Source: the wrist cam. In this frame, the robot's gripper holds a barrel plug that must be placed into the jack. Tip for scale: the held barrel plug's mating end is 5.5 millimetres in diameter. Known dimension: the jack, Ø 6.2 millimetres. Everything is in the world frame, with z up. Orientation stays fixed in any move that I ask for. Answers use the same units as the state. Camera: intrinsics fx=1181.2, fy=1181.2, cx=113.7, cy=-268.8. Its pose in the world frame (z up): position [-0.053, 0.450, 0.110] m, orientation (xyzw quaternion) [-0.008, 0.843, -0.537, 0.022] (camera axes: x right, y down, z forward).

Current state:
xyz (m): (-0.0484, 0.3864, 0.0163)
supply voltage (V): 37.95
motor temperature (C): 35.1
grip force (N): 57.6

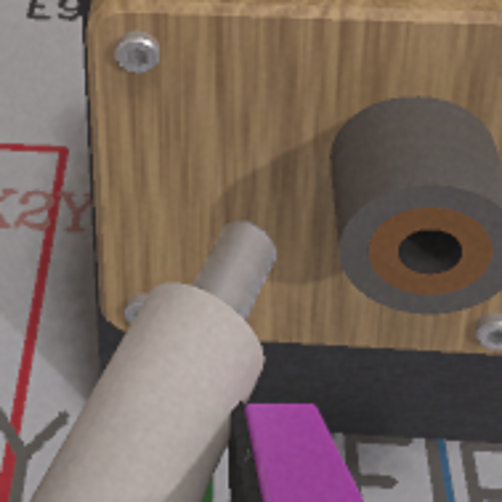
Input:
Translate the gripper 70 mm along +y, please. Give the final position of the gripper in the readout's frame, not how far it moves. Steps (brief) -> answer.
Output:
Now at (-0.0484, 0.3864, 0.0163)
Move by (0.0000, 0.0700, 0.0000)
x: -0.0484 + 0.0000 = -0.0484
y: 0.3864 + 0.0700 = 0.4564
z: 0.0163 + 0.0000 = 0.0163
=> (-0.0484, 0.4564, 0.0163)
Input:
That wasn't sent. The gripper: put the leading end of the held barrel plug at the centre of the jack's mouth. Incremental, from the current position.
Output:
(-0.0175, -0.0025, -0.0046)
